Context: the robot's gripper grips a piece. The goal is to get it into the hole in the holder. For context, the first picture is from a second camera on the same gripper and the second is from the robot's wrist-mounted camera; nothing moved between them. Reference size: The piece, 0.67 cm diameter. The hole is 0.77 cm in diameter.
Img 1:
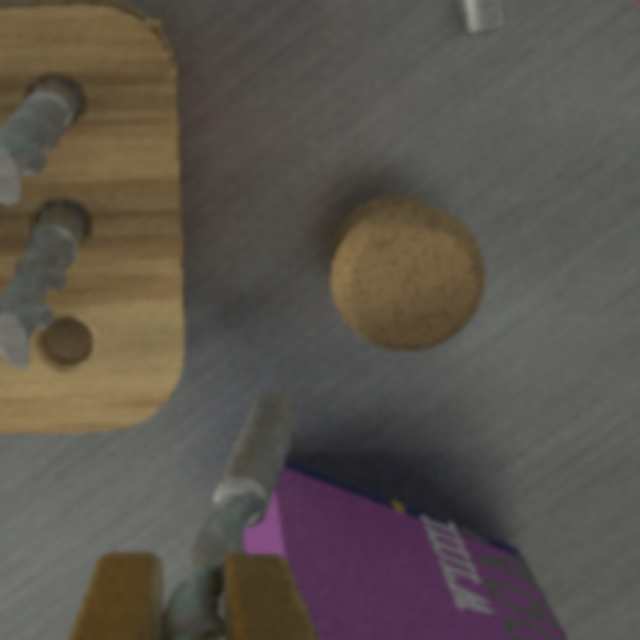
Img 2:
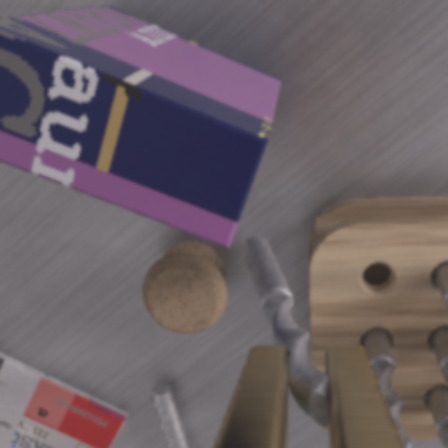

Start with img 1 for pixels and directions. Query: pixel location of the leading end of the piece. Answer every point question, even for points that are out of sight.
(275, 412)

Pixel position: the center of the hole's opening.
(67, 343)

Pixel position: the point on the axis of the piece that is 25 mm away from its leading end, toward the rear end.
(251, 476)

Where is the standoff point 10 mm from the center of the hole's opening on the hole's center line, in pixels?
(61, 364)

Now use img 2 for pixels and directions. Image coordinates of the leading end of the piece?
(255, 248)

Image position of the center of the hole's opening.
(377, 278)

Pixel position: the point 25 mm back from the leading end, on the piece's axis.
(270, 286)

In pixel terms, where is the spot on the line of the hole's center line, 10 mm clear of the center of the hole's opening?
(381, 292)

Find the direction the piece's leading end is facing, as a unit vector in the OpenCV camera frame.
[-0.19, -0.48, 0.86]

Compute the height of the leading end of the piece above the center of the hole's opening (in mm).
4

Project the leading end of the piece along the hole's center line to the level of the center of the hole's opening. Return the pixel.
(256, 243)

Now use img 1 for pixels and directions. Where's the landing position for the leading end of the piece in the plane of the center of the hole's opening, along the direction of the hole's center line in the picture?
(273, 402)

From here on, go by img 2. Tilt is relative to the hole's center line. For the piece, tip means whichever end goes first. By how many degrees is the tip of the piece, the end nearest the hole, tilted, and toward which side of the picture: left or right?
11° to the left

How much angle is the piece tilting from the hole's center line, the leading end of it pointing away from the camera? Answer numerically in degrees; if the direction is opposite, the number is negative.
-1

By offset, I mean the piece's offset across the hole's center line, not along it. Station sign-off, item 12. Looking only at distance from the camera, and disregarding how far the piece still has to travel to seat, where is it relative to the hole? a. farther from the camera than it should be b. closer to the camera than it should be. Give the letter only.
b

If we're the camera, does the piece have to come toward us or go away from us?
away from us
